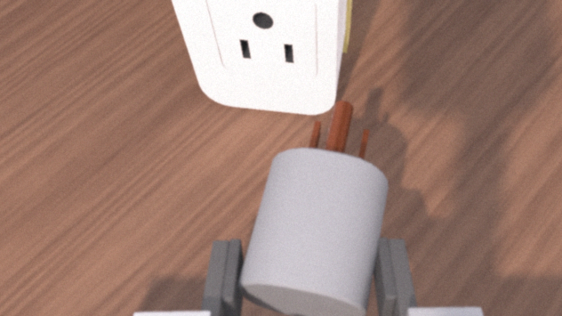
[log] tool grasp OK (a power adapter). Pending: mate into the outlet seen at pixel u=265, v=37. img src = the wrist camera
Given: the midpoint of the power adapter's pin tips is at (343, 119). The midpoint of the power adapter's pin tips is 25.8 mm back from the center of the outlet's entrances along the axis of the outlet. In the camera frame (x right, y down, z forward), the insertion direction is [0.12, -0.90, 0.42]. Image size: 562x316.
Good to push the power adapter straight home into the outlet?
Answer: Not yet. Tilt the power adapter's back end 4 deg right and 3 deg towards the camera, pivoting on its leading end. Shift the power adapter 0.0242 m left and 0.0051 m away from the camera. Then push it straight in.
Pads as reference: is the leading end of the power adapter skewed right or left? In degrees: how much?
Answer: right, 13 deg
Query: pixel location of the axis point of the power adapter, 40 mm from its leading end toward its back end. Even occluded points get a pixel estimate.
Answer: (310, 266)
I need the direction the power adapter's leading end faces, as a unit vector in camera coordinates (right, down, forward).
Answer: [0.19, -0.91, 0.38]
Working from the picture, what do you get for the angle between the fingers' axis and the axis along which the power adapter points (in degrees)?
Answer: 26 deg
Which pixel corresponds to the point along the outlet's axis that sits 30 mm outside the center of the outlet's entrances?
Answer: (244, 125)
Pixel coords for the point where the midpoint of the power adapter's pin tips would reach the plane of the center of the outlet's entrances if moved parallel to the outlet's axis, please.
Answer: (353, 43)
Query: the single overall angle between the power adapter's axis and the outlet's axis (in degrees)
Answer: 5 deg
